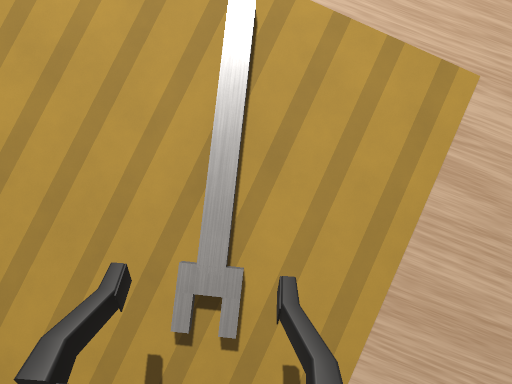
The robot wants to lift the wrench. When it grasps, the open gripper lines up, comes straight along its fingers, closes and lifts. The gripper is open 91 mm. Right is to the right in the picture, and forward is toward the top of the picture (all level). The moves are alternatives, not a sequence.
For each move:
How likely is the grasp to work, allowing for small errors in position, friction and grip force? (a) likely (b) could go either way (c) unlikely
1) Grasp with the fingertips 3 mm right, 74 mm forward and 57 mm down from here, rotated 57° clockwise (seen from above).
c
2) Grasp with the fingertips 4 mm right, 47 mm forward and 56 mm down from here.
b
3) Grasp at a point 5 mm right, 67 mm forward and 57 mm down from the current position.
a
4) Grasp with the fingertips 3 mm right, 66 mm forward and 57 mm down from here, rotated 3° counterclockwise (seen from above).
a
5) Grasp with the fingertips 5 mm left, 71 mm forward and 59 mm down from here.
a
